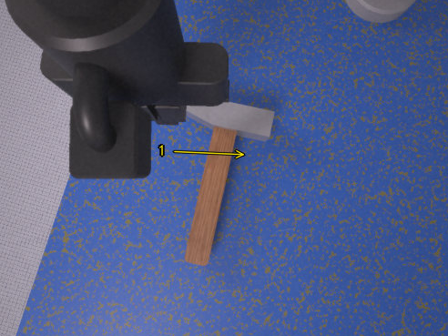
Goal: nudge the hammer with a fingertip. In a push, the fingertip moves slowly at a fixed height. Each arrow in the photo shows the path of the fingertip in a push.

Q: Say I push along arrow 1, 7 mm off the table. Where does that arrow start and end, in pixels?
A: From [174, 151] to [243, 154]

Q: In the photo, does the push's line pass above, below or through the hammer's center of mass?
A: Below it

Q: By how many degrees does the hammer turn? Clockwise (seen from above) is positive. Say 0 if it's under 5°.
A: -50
